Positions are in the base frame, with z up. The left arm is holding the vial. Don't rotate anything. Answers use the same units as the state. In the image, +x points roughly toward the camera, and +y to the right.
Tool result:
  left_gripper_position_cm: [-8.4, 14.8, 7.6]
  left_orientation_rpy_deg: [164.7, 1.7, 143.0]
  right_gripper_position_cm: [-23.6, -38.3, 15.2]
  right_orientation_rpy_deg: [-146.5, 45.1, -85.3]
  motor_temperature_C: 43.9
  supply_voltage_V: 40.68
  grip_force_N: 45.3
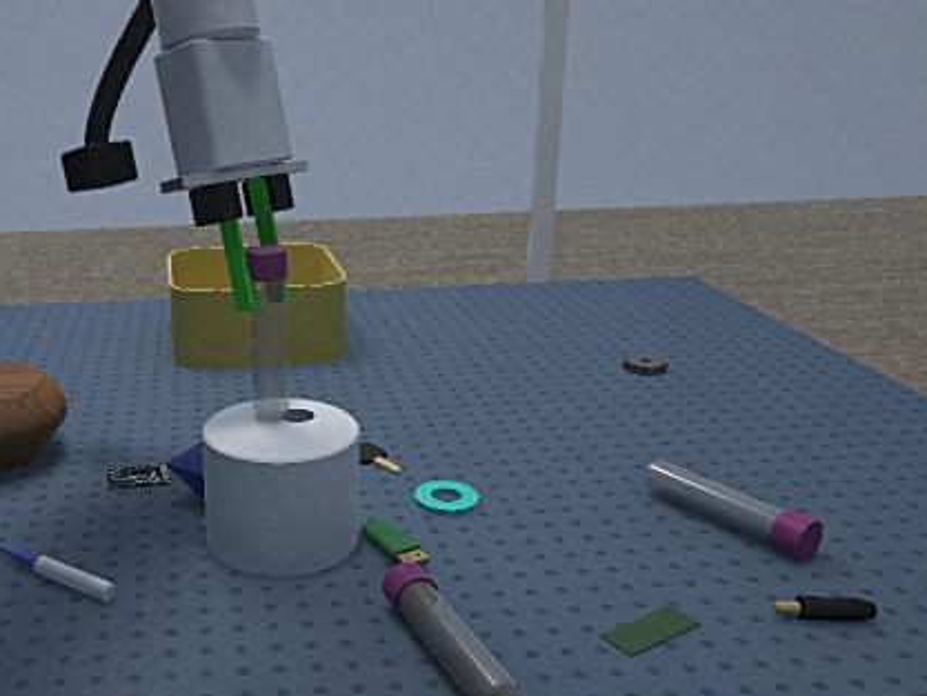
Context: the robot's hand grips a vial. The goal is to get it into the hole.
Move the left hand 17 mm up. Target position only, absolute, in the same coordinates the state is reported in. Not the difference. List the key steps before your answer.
Now at [-8.4, 14.8, 7.6]
Move by [0.0, 0.0, 1.7]
x: -8.4 + 0.0 = -8.4
y: 14.8 + 0.0 = 14.8
z: 7.6 + 1.7 = 9.3
So: [-8.4, 14.8, 9.3]
